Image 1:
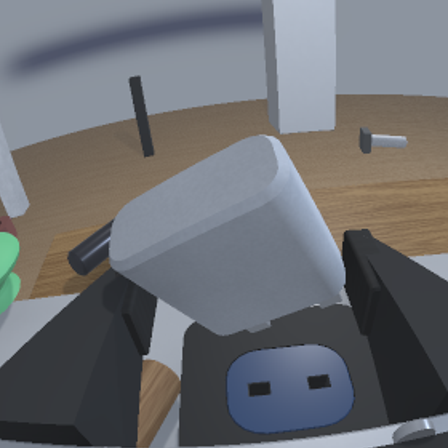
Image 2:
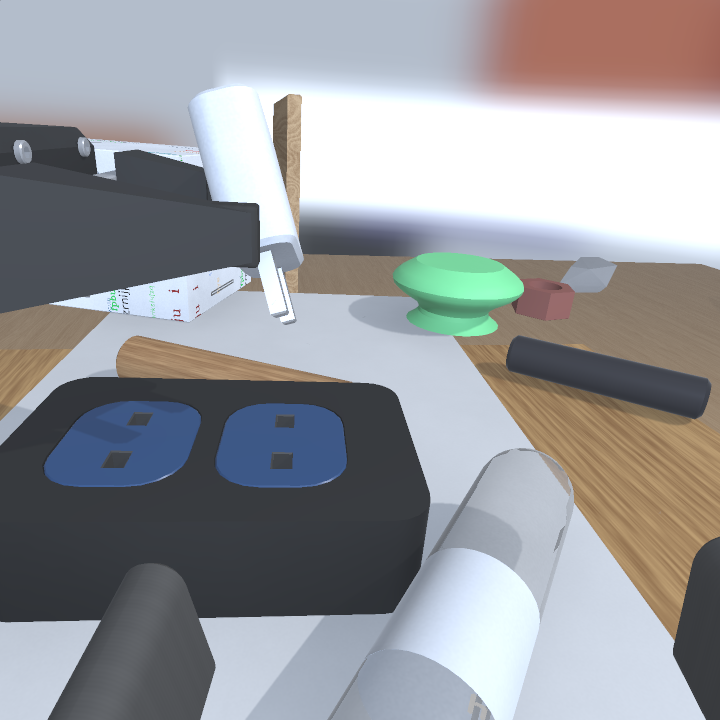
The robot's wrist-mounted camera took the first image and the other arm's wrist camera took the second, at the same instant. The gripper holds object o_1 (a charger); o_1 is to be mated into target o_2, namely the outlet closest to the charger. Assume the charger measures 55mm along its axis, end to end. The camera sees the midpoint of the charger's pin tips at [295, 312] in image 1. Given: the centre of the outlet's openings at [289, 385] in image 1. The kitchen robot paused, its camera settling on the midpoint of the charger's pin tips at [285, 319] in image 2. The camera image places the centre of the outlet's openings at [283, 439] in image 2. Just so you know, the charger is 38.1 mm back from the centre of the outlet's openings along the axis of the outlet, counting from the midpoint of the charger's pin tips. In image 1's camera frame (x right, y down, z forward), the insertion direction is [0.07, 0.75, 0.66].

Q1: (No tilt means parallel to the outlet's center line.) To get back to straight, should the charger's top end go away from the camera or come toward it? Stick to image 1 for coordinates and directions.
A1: Away
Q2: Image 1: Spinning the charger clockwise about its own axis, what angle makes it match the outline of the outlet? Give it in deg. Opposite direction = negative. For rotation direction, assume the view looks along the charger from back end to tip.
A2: -1
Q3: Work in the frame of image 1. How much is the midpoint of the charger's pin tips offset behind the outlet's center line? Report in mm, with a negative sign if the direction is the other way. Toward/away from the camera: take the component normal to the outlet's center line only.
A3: 0.4
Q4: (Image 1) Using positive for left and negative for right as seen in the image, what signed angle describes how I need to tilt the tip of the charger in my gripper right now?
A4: 21°
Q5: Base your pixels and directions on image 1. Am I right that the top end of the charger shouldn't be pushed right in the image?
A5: No
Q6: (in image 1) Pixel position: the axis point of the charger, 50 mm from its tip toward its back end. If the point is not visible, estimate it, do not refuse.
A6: [197, 212]
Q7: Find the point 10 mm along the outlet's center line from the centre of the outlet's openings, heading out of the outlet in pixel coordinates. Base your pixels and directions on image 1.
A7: [289, 369]
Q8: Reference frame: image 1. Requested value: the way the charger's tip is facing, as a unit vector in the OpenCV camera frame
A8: [0.46, 0.42, 0.78]
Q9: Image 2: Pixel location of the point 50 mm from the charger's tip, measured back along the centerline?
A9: [237, 138]
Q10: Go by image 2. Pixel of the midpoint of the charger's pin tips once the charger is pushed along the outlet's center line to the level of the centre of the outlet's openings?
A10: [283, 441]
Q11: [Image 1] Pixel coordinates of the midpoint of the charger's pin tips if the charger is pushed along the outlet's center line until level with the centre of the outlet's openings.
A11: [292, 384]
